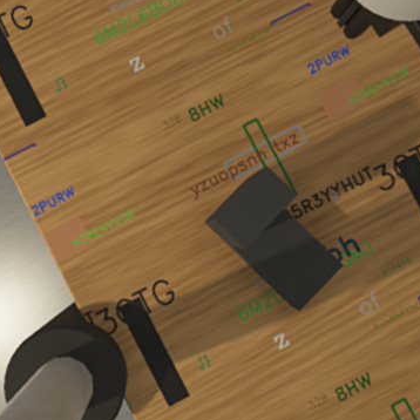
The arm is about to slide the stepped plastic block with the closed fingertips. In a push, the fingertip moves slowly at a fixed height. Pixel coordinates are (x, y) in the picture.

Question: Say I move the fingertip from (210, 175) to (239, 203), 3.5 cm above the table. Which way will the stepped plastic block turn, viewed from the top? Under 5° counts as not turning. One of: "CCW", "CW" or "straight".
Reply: straight
